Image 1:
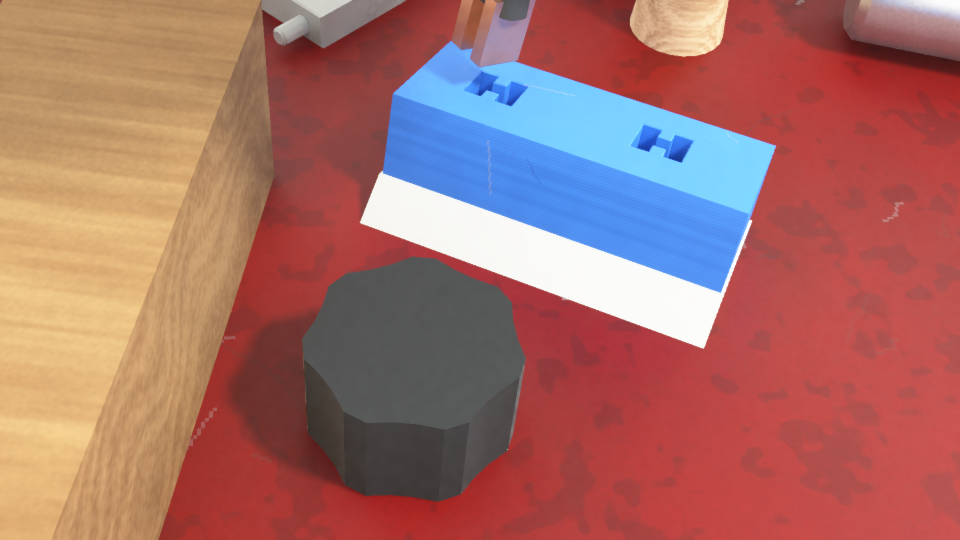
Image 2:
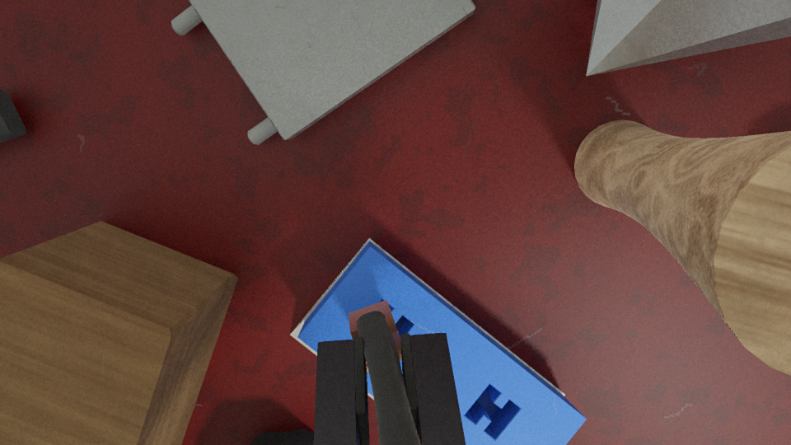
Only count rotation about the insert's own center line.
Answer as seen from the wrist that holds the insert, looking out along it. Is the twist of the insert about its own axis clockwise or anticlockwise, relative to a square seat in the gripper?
anticlockwise

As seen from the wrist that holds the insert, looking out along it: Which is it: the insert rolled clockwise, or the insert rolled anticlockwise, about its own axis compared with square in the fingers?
anticlockwise

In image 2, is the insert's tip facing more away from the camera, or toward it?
away

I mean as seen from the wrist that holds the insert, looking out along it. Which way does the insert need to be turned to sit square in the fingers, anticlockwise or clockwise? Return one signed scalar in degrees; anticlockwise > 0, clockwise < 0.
-15
